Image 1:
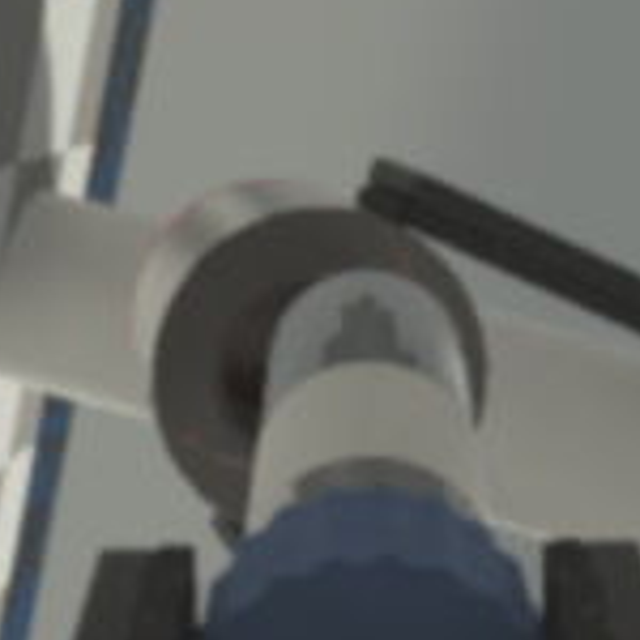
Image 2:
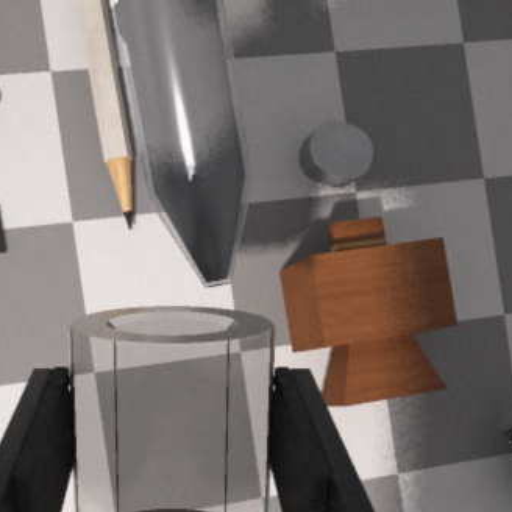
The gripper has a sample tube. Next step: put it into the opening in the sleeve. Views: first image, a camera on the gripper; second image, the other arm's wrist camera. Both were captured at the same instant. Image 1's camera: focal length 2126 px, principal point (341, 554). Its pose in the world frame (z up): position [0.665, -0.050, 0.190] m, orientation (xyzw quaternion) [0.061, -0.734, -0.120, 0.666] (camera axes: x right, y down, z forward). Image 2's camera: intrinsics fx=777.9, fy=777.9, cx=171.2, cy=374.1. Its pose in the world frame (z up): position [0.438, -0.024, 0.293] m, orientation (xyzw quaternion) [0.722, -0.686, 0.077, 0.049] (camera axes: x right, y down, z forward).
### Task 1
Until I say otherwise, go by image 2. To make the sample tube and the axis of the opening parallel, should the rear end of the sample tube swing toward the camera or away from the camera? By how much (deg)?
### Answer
toward, 4.1°
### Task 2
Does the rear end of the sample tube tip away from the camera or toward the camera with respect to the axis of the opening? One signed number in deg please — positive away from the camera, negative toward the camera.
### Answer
4.1
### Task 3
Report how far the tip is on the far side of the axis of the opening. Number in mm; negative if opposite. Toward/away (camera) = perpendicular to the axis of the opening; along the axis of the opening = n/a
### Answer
-0.1
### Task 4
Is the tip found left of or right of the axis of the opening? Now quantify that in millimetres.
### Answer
right, 7.6 mm
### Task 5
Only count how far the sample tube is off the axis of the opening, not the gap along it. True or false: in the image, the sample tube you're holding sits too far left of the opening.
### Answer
False
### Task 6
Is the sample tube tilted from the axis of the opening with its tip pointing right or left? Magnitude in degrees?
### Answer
right, 10.9°
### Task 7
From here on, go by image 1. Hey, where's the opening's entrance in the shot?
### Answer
(321, 378)
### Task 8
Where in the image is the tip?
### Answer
(365, 319)
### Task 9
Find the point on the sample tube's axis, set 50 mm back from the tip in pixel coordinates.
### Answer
(368, 494)
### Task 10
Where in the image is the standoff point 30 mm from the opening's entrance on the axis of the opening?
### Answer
(367, 431)
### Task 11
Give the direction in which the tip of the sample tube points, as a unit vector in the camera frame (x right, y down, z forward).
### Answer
[0.01, -0.37, 0.93]
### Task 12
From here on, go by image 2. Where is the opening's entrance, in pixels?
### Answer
(171, 322)
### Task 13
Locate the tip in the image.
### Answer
(217, 285)
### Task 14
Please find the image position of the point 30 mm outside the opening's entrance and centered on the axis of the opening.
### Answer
(171, 133)
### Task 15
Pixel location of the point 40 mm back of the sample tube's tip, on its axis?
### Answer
(172, 30)
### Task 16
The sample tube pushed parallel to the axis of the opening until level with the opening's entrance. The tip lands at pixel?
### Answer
(217, 322)
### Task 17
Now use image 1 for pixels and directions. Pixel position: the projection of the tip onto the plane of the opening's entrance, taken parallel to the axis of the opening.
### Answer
(356, 311)
